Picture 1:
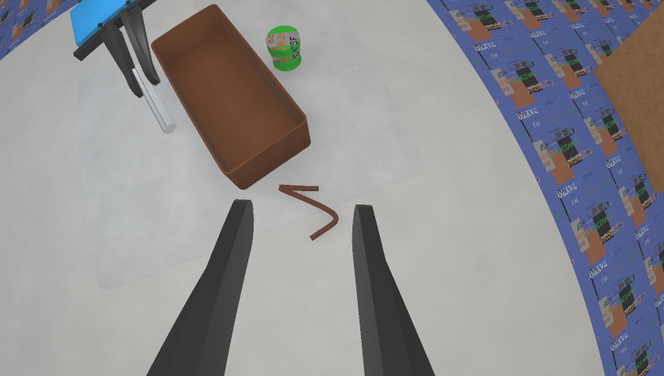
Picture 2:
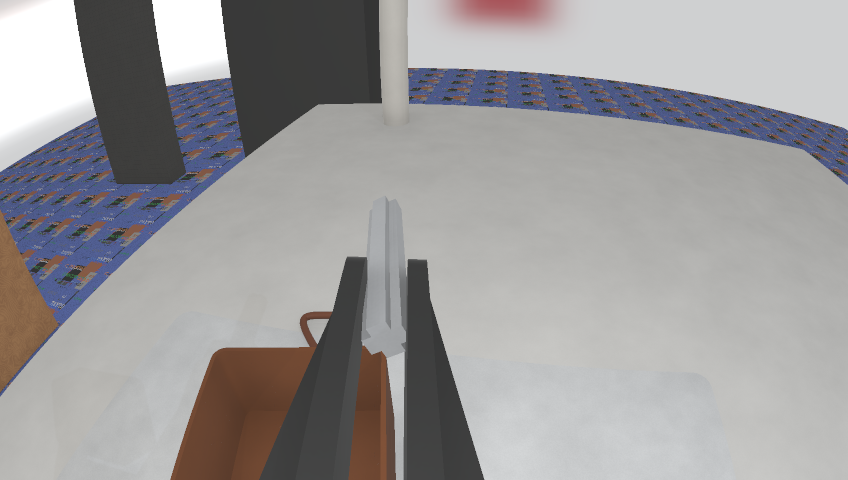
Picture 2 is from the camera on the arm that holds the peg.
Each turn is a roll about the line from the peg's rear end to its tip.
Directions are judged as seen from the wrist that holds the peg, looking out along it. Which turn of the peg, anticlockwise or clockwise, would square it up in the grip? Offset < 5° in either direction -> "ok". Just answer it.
clockwise

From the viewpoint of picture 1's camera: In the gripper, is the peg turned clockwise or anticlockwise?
clockwise

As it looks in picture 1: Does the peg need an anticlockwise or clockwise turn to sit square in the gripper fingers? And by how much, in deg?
anticlockwise, 28°

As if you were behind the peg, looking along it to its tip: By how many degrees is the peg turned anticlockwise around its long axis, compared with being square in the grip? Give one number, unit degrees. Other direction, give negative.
28
